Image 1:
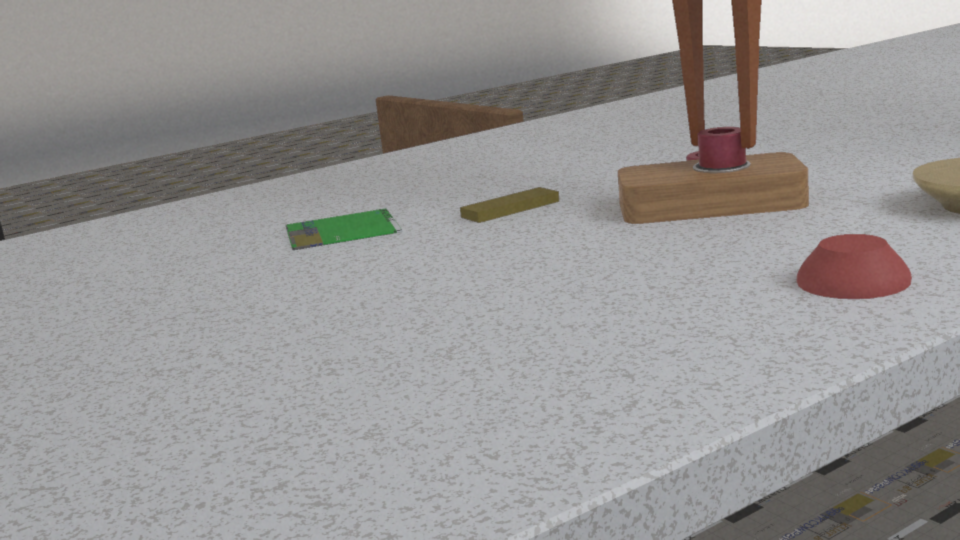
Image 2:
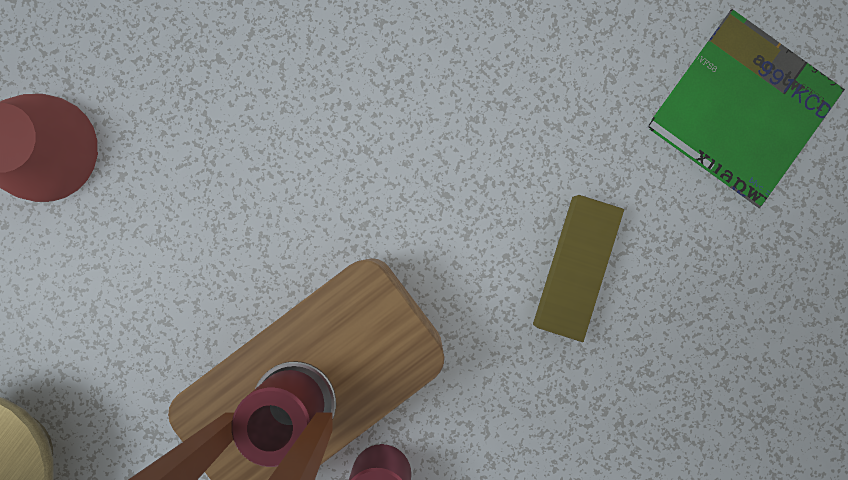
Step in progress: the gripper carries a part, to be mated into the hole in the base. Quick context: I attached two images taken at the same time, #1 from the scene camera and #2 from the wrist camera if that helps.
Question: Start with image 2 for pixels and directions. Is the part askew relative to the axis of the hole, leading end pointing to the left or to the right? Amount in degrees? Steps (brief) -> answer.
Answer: Leading end at (289, 404)
10 mm back along its center line: (280, 416)
If it were straight, that would be at (280, 416)
The difference has a component of 0.0 px to the right
At about 2.72 px/mm, that's 0.0 / 2.72 = 0.0 mm
Its back end leans asin(0.0 / 10) = 0° that way
Answer: 0 deg
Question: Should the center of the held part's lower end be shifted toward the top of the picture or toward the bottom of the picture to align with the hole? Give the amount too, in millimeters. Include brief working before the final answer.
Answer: Leading end at (289, 404), hole at (293, 404)
Gap along the axis ≈ 1.1 mm
Pushed straight in, it lands at (290, 403)
Its miss has a component of 0.6 px toward the top of the picture
Scale that way ≈ 2.53 px/mm
Offset = 0.6 / 2.53 = 0.2 mm
Answer: down, 0.2 mm
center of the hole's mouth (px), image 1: (721, 164)
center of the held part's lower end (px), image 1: (722, 162)
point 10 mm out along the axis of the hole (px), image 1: (720, 147)
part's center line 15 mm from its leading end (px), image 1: (721, 137)
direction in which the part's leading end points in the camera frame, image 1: [0.11, 0.95, 0.30]
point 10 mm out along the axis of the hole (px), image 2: (284, 415)
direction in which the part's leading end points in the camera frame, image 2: [0.00, 0.02, 1.00]
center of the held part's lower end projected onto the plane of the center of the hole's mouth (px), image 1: (722, 164)
